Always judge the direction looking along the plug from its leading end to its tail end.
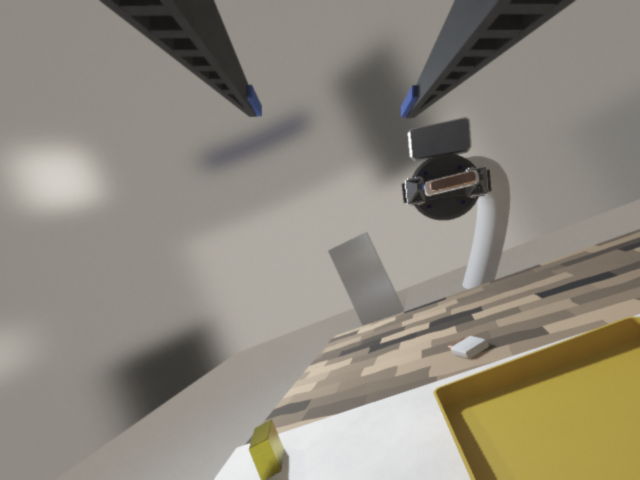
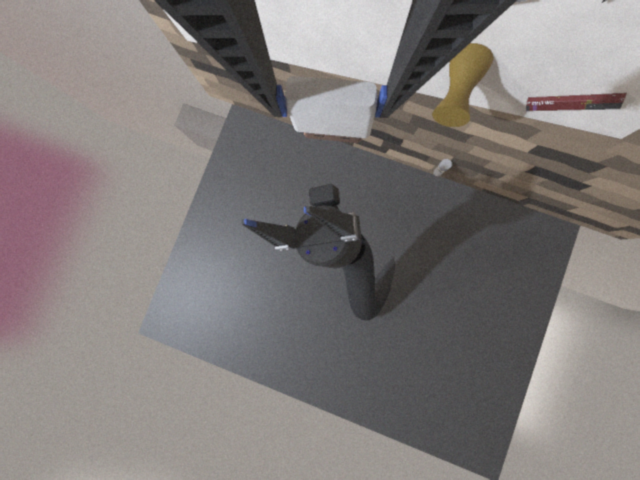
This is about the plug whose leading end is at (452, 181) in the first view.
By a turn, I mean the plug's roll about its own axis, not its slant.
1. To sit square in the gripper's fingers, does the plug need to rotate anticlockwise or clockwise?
Clockwise

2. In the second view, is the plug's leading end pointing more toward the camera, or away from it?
Away
